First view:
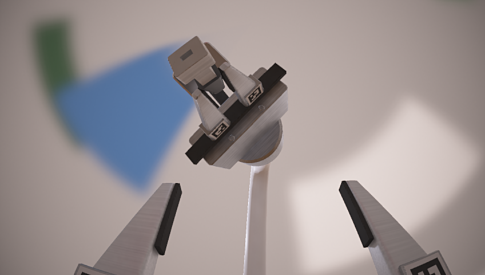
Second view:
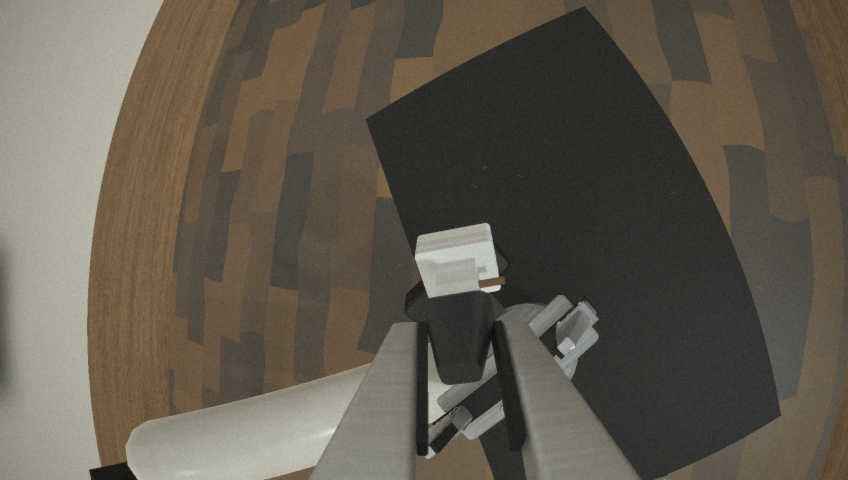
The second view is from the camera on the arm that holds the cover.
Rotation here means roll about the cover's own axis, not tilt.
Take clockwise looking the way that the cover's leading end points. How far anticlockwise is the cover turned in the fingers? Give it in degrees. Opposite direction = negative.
15

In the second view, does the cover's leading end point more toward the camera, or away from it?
away

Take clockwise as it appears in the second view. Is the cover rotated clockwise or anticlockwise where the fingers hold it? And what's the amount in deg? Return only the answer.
anticlockwise, 15°

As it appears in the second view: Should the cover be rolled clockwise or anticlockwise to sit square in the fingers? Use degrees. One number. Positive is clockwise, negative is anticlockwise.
15

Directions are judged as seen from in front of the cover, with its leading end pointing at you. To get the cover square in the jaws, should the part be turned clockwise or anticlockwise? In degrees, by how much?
anticlockwise, 15°
